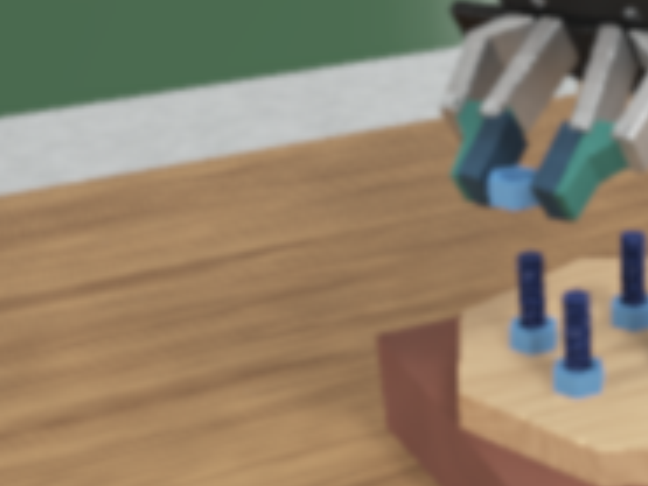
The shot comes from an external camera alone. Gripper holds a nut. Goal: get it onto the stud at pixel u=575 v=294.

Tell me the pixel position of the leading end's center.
[517, 200]
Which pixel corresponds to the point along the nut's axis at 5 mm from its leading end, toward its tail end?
[516, 186]
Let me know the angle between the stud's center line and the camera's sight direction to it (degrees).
66°
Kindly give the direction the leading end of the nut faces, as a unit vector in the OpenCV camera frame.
[-0.01, 0.90, 0.43]
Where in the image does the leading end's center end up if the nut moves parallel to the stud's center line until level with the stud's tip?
[522, 303]
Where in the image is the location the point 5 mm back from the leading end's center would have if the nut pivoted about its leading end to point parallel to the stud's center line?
[516, 186]
